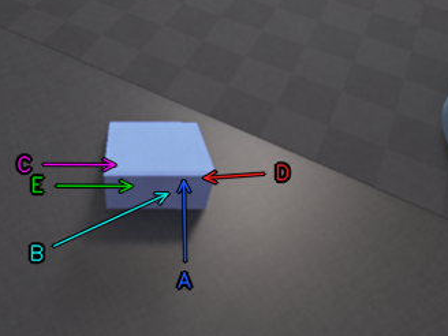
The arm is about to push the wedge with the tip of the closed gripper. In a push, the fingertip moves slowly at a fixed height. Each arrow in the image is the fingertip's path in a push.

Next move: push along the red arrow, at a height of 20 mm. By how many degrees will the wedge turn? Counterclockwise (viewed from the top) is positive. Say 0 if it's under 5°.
-13
